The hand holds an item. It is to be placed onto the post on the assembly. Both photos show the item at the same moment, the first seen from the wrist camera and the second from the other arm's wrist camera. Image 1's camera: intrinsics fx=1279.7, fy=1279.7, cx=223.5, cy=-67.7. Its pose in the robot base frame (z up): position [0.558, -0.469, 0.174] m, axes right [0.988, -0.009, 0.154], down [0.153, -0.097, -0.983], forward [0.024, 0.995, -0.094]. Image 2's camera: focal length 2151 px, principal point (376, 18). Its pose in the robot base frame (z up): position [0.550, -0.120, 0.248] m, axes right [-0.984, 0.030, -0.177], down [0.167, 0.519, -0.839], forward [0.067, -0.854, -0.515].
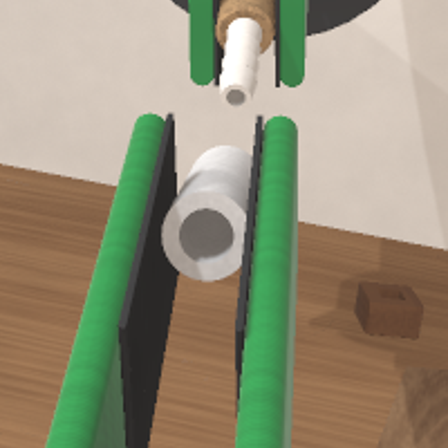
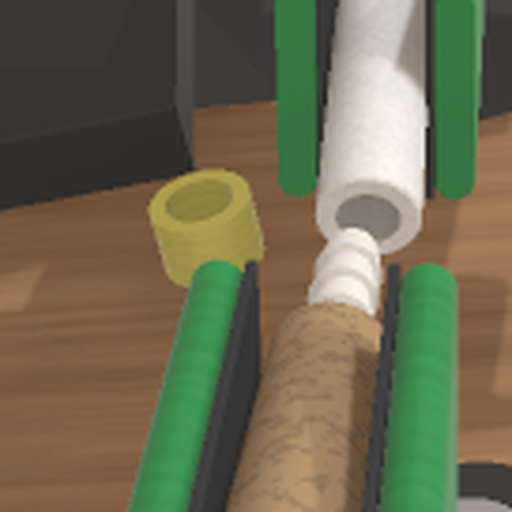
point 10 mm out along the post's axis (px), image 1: (231, 130)
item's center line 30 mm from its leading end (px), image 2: (382, 34)

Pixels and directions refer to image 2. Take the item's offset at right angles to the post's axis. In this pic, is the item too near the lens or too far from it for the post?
Too far

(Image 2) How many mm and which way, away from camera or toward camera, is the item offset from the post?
3.5 mm away from the camera.

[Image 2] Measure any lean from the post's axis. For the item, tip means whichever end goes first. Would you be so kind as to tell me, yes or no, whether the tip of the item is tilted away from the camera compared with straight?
Yes
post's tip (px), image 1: (235, 97)
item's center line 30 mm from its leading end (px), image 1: (208, 230)

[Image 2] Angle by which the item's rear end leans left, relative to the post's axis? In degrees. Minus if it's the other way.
4
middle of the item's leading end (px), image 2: (368, 218)
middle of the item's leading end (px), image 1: (226, 182)
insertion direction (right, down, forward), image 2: [-0.06, 0.26, -0.96]
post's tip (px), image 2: (352, 252)
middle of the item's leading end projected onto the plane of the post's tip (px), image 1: (234, 118)
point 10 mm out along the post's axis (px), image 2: (359, 213)
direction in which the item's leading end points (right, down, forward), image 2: [-0.05, 0.60, -0.80]
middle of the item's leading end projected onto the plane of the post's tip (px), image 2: (355, 289)

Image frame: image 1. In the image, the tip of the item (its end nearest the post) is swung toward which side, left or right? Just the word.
right

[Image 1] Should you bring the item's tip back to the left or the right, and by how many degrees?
The left, 3°
